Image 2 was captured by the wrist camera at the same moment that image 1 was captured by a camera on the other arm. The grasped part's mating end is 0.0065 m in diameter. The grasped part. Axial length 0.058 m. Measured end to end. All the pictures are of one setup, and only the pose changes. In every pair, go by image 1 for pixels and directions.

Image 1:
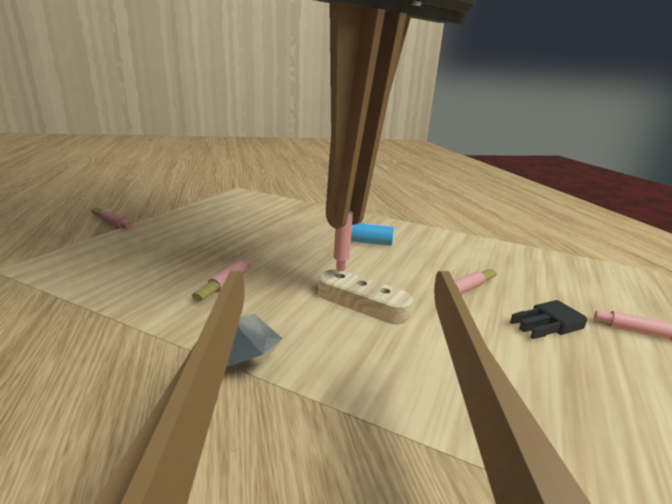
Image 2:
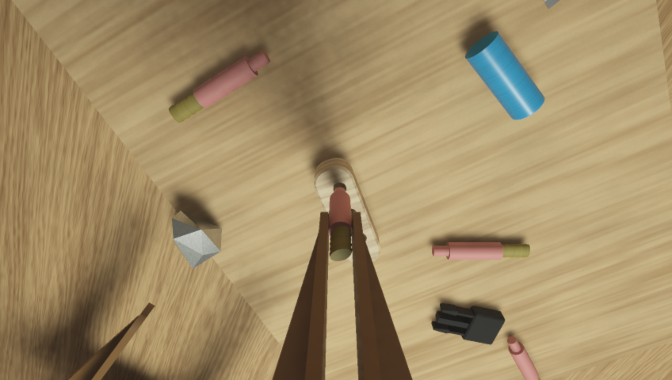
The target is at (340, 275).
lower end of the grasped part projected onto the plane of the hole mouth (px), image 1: (340, 275)
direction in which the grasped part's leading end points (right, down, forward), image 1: [-0.06, 0.91, 0.41]

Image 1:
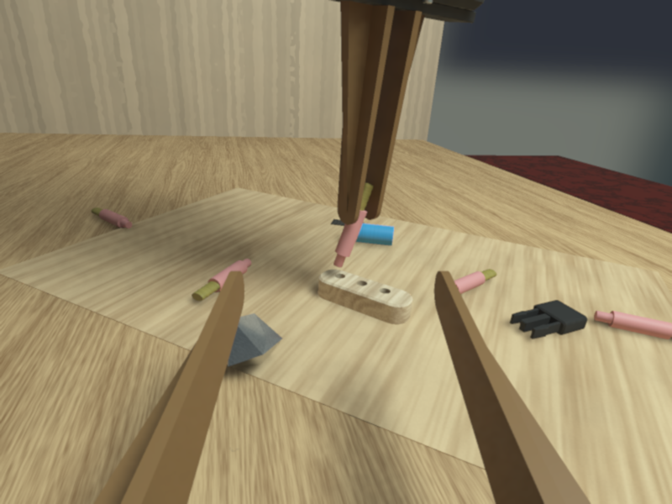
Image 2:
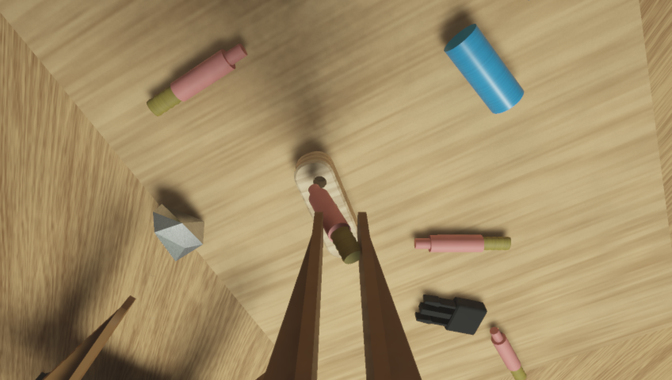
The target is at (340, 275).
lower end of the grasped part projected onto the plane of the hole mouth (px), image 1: (336, 276)
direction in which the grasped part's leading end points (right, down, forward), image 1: [-0.35, 0.91, 0.24]

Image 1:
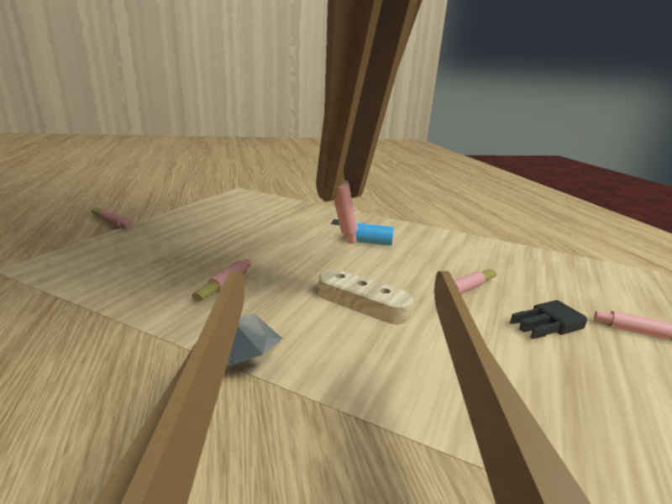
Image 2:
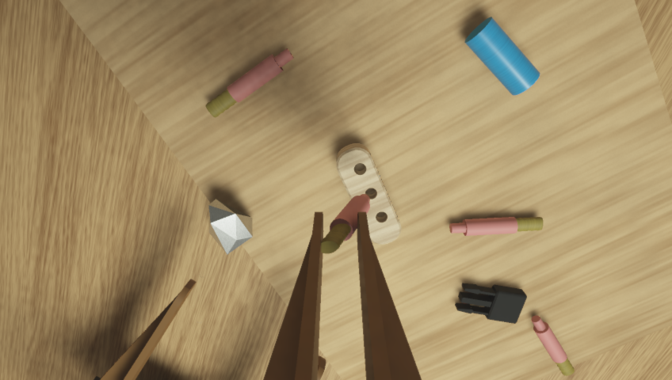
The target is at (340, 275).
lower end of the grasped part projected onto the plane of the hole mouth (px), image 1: (348, 280)
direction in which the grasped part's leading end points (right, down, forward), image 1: [0.20, 0.81, 0.55]

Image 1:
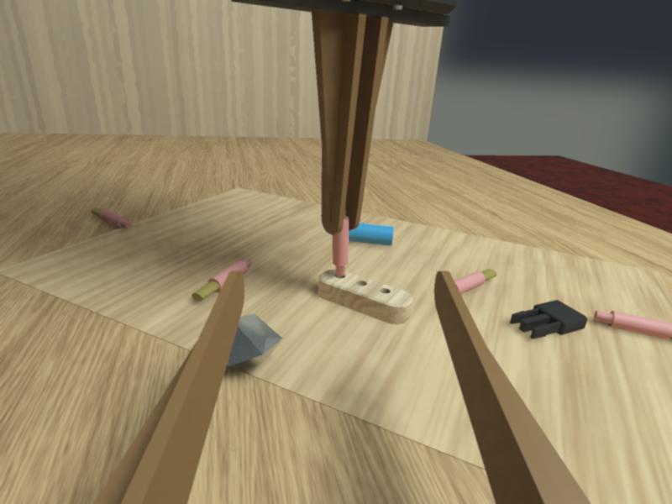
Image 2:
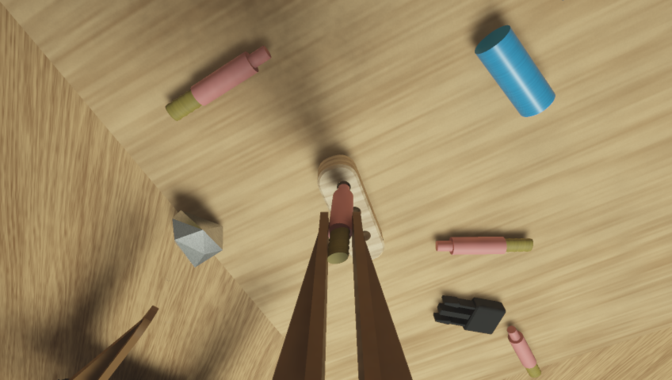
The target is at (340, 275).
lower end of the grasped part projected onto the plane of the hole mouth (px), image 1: (340, 276)
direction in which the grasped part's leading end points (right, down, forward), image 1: [0.00, 0.89, 0.45]

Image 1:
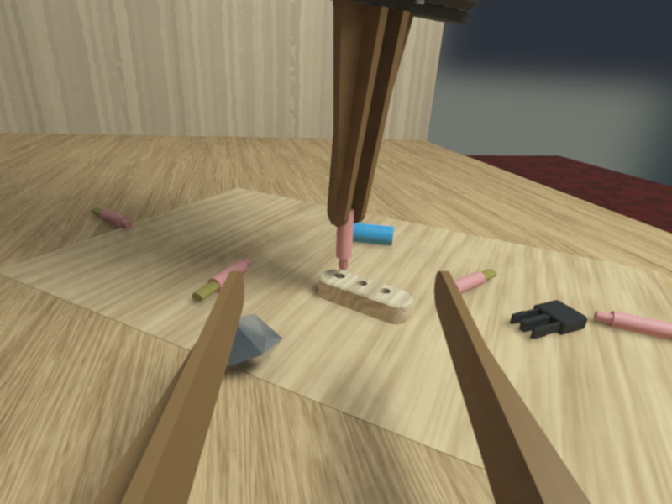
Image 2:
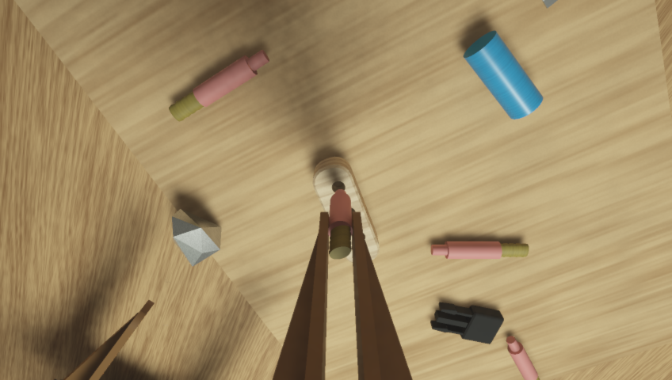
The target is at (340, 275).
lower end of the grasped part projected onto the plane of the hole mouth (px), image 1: (342, 276)
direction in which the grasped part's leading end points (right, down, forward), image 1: [-0.03, 0.92, 0.39]
